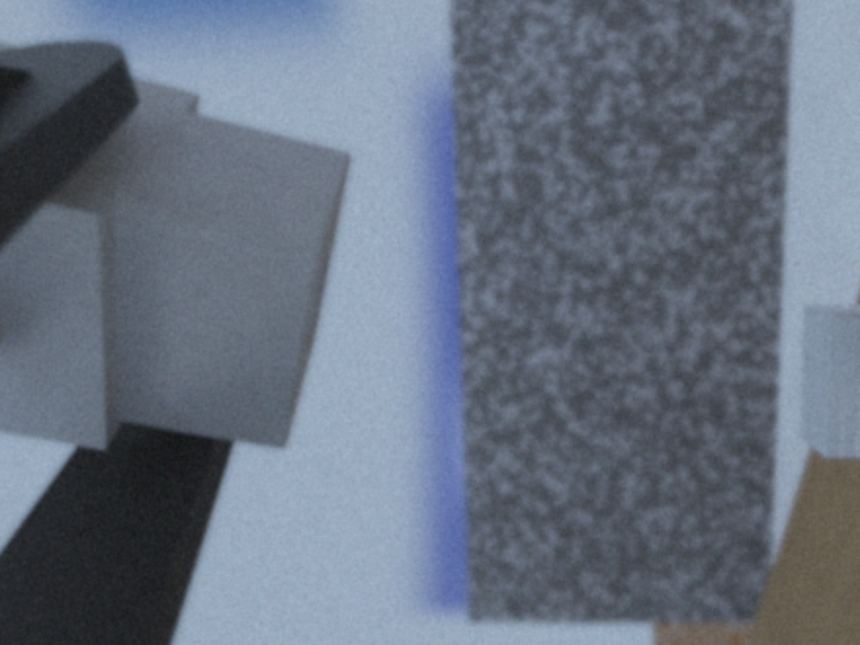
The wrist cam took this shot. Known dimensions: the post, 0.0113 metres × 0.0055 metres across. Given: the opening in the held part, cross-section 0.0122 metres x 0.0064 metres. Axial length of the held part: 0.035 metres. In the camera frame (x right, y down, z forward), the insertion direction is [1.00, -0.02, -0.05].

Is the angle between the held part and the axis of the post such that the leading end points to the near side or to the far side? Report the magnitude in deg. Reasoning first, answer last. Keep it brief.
If it were straight, the held part would be seen about 106° from end-on
It's seen about 92° from end-on
Its back end leans 106 - 92 = 14° to the near side, so its leading end points to the far side
Answer: 14° to the far side
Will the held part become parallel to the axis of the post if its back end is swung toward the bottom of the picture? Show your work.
Leading end at [318, 301]
20 mm back along its center line: [68, 247]
If it were straight, that would be at [89, 306]
The difference has a component of 53.3 px toward the top of the picture
At about 12.01 px/mm, that's 53.3 / 12.01 = 4.4 mm
Its back end leans asin(4.4 / 20) = 13° that way, so its leading end points toward the bottom of the picture
Answer: Yes
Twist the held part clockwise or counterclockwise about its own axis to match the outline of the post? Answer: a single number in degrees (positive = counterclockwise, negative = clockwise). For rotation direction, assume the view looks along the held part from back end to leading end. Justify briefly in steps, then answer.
Across its leading end, its midline runs from [301, 391] to [340, 192]
Matched to the post, that would run from [292, 422] to [346, 176]
So it's rolled about 29° clockwise
Answer: 29
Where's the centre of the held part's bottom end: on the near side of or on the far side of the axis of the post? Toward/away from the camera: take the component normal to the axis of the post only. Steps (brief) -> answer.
Leading end at [318, 301], post at [815, 379]
Gap along the axis ≈ 40.5 mm
Pushed straight on, it lands at [807, 292]
Its miss has a component of 3.9 px to the far side
Scale that way ≈ 5.03 px/mm
Offset = 3.9 / 5.03 = 0.8 mm
Answer: Far side
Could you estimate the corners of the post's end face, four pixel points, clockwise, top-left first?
[803, 305], [832, 314], [827, 459], [799, 437]
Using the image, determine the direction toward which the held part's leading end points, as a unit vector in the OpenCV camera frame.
[0.96, 0.22, 0.18]
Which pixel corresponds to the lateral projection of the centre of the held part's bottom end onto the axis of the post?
[316, 385]
